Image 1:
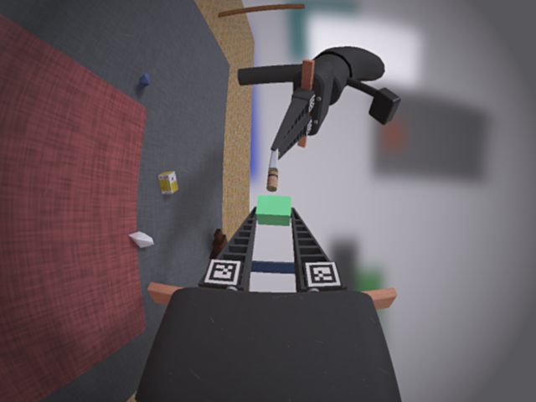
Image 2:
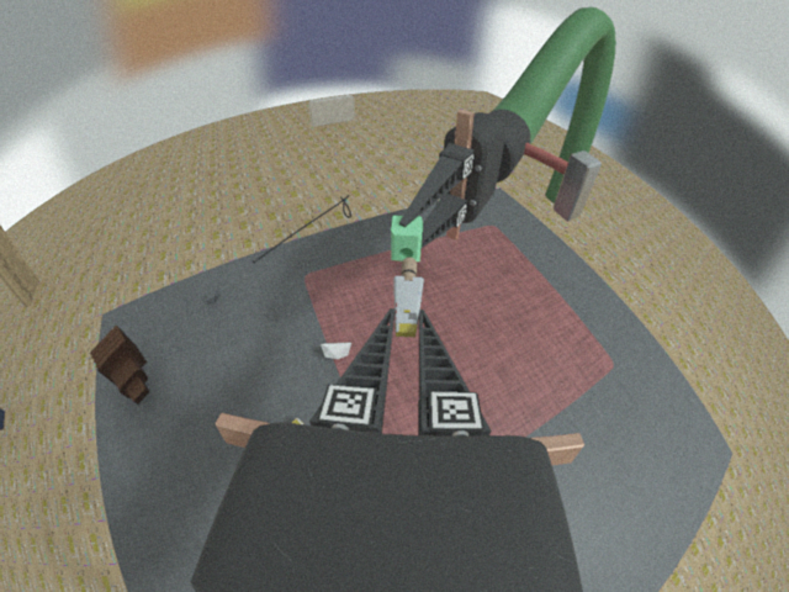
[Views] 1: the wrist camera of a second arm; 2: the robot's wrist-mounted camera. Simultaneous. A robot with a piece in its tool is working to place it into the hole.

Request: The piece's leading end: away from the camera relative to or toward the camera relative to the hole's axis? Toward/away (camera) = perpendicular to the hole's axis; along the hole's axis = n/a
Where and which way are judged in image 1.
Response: toward

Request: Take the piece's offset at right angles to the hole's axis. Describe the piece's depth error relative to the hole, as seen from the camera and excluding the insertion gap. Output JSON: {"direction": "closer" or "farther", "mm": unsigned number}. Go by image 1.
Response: {"direction": "closer", "mm": 2.4}
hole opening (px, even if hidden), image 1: (270, 200)
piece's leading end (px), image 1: (271, 189)
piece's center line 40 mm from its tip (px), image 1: (274, 153)
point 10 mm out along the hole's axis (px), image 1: (271, 189)
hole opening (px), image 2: (406, 253)
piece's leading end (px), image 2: (409, 262)
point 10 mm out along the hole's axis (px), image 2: (405, 264)
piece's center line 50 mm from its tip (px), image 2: (406, 330)
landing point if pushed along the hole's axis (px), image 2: (409, 252)
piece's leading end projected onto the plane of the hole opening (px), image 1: (270, 198)
